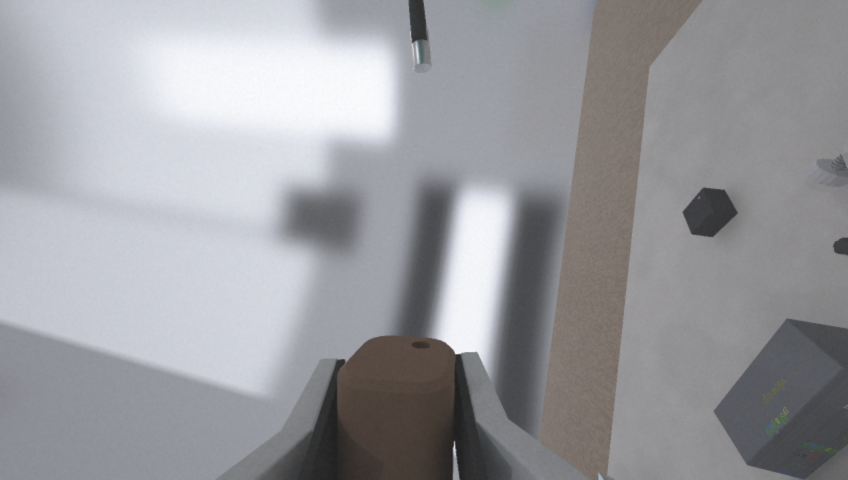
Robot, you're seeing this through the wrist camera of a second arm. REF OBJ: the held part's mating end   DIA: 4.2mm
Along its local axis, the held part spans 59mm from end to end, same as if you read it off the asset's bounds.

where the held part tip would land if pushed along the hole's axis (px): [418, 346]
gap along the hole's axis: 64.1 mm
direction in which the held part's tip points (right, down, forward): [0.10, 0.99, 0.03]
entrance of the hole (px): [421, 344]
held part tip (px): [422, 68]
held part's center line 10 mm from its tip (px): [418, 24]

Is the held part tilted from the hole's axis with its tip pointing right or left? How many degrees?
right, 7 degrees

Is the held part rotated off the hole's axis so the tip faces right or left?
right

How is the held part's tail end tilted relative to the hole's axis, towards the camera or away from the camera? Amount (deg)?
0 degrees
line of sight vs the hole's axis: 69 degrees
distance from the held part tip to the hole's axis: 1.5 mm
